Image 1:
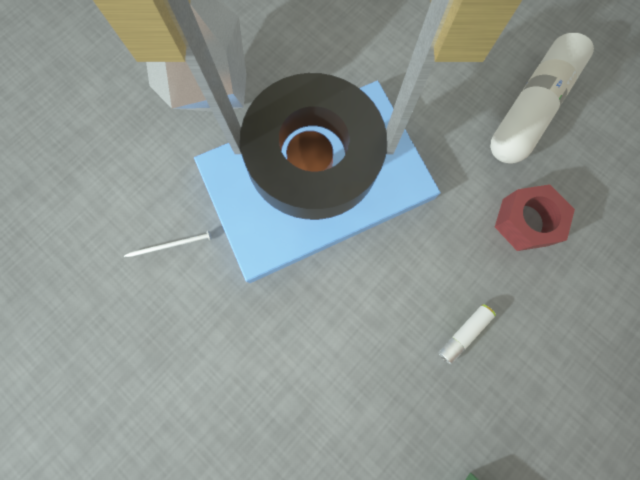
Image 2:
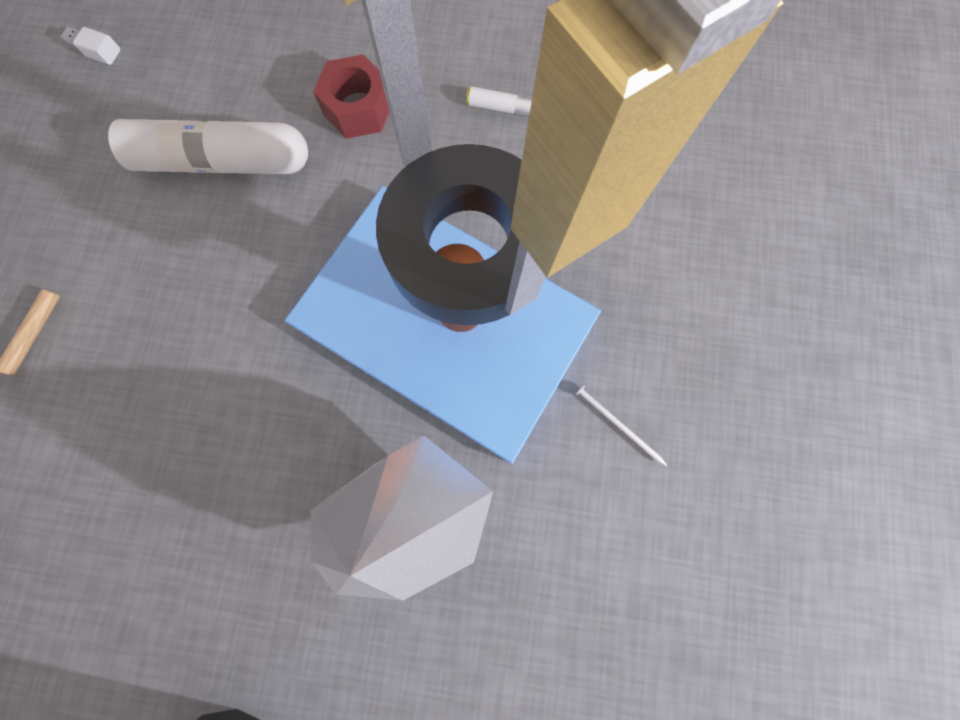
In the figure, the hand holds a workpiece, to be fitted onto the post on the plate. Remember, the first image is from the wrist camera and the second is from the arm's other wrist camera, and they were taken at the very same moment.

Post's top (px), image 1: (309, 152)
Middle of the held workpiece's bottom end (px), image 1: (313, 155)
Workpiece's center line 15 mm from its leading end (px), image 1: (314, 141)
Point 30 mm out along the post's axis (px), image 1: (308, 122)
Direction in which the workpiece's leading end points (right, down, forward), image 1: [-0.04, 0.20, 0.98]
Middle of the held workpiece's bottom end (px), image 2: (468, 246)
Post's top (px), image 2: (456, 271)
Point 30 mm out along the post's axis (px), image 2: (453, 239)
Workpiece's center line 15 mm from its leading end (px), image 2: (467, 227)
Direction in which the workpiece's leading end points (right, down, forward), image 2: [0.02, 0.24, 0.97]
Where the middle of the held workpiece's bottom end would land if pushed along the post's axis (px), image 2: (469, 258)
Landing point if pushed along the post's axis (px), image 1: (313, 165)
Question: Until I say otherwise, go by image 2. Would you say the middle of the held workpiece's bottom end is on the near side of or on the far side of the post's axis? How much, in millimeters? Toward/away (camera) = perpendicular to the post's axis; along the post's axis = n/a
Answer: Far side, 5 mm
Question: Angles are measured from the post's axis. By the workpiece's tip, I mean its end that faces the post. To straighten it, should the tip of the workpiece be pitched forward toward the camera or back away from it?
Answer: The tip should be pitched back away from the camera.
